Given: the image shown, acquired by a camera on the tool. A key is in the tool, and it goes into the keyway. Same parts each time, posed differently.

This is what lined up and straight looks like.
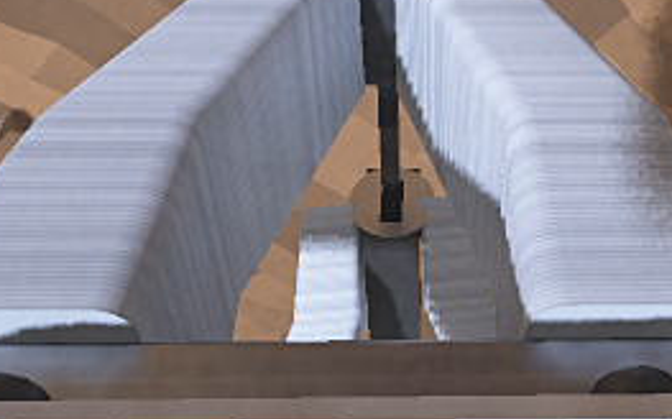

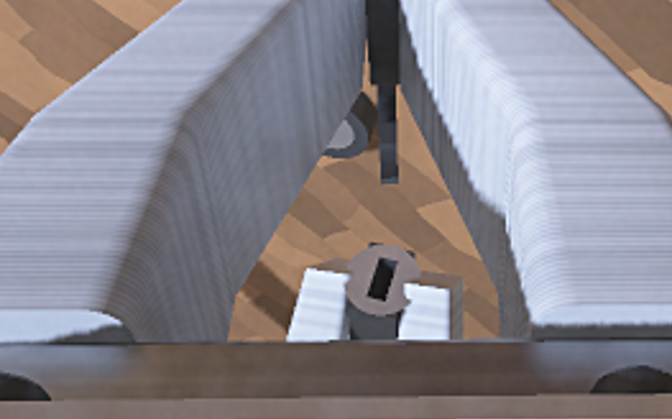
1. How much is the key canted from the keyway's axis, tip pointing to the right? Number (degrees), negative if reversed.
+1
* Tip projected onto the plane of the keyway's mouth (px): [391, 280]

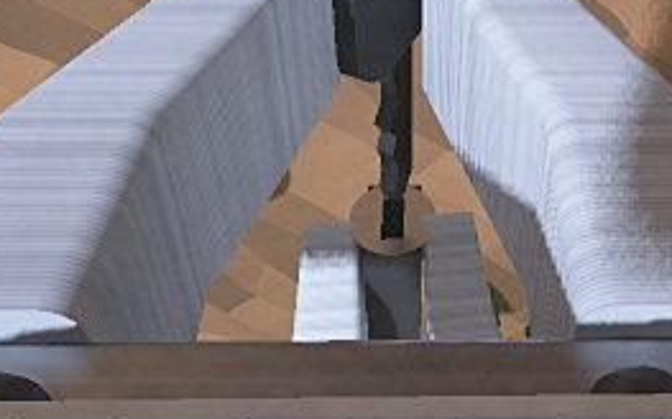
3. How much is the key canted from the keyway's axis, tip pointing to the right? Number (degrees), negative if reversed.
0
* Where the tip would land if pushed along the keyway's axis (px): [395, 218]

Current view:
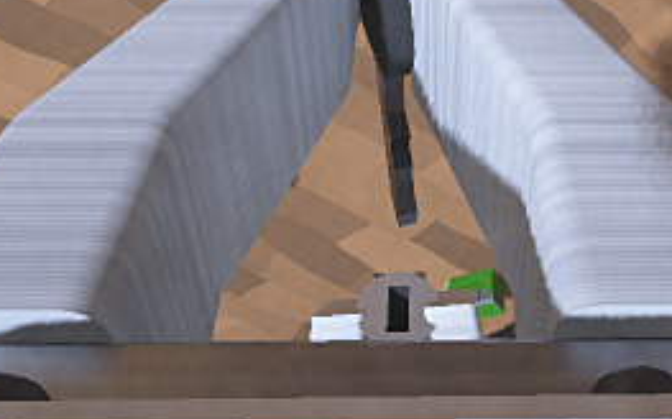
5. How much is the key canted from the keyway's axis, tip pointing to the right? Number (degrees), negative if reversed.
+4
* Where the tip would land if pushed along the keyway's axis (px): [408, 309]

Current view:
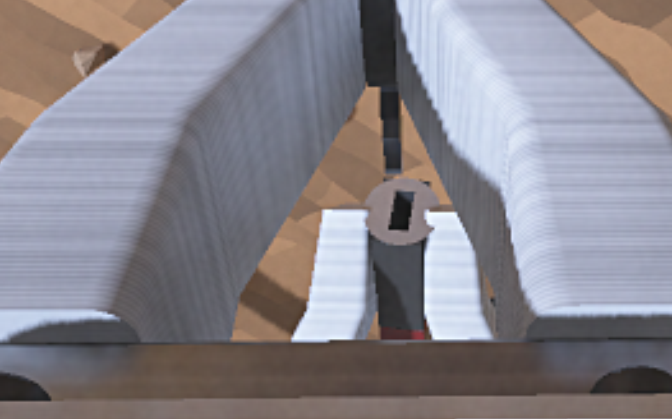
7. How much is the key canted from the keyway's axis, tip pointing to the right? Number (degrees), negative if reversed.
0
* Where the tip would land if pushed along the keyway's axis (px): [398, 235]

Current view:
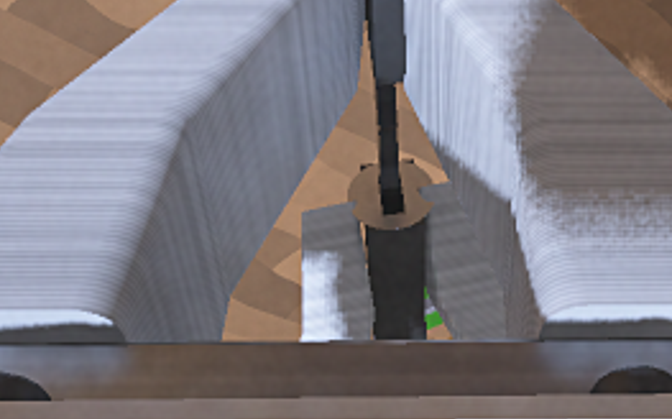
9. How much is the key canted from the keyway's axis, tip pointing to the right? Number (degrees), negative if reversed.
0
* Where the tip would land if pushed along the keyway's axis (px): [389, 193]

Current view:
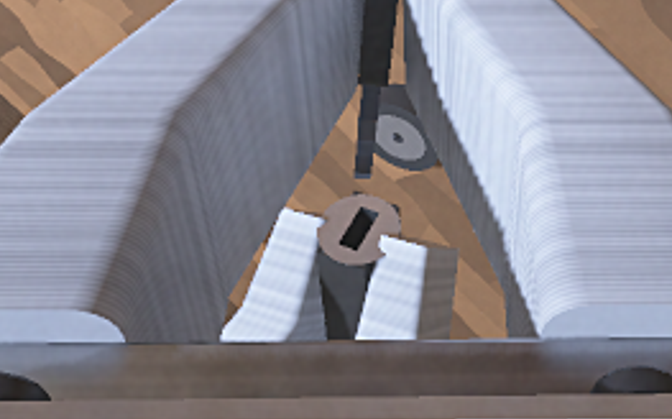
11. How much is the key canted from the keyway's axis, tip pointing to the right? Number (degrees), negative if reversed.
-6
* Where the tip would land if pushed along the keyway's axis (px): [365, 221]
